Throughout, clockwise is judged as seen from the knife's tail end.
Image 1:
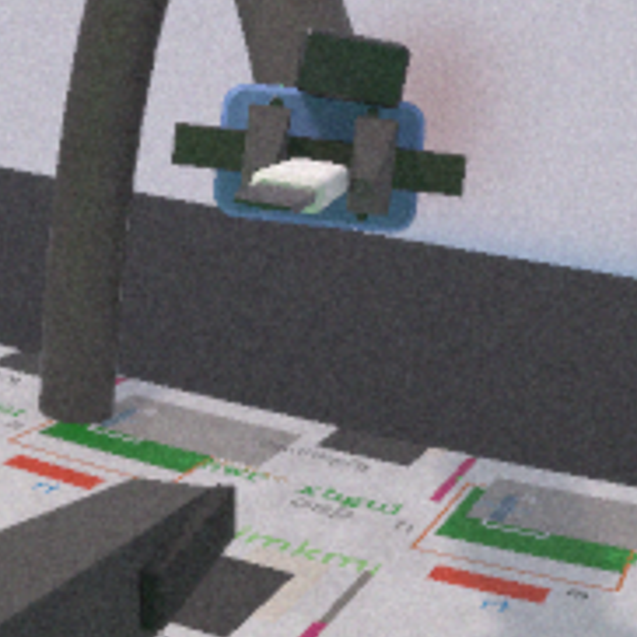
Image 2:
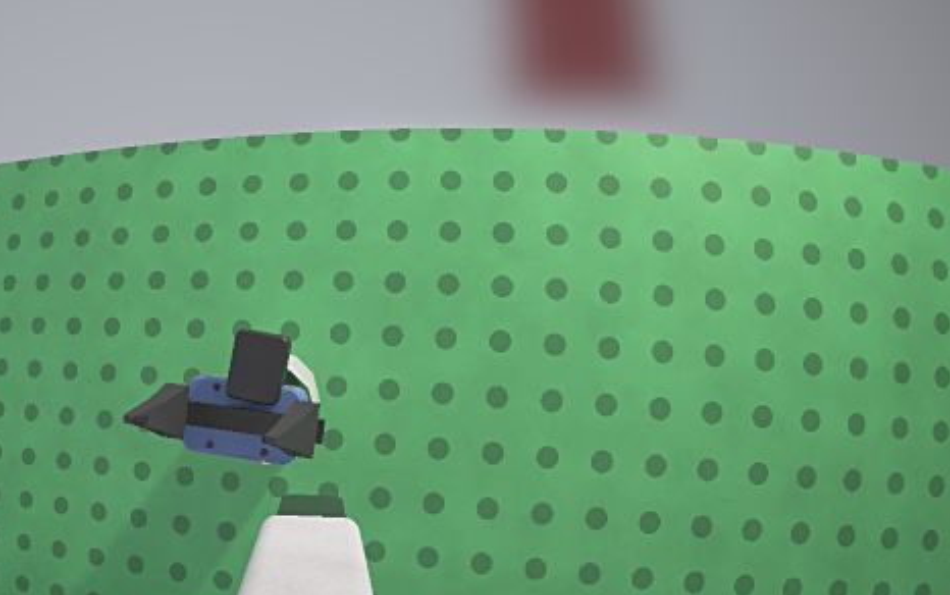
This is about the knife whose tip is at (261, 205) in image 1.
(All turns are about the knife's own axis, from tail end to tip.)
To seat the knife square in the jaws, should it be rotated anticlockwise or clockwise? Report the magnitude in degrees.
2° clockwise
